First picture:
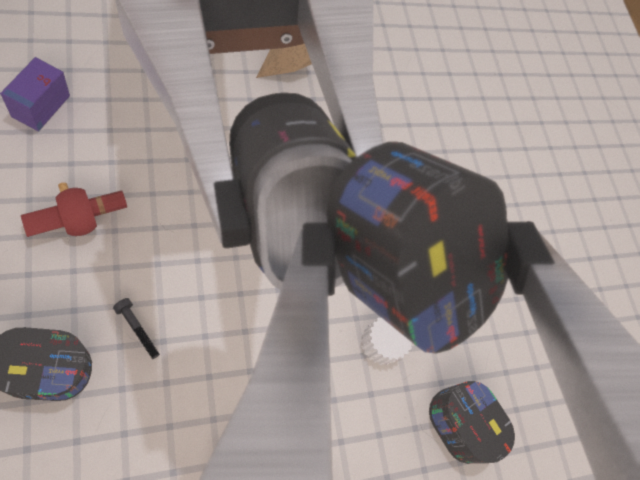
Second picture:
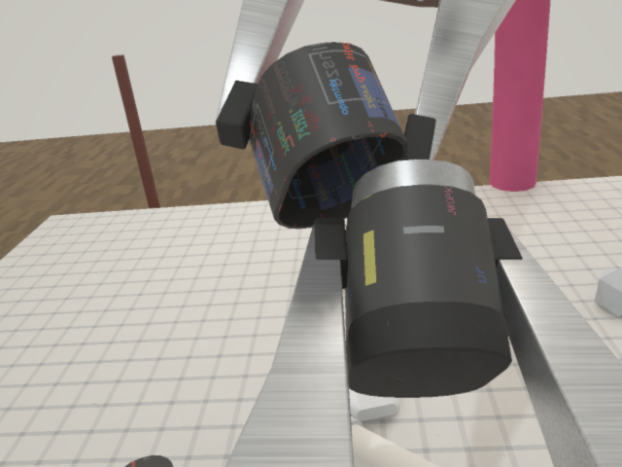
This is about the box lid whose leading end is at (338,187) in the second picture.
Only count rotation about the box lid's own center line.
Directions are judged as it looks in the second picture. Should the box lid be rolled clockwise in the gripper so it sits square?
no
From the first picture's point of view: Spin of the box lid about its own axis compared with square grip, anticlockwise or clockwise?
anticlockwise
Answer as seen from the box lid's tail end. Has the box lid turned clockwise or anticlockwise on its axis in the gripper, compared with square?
anticlockwise
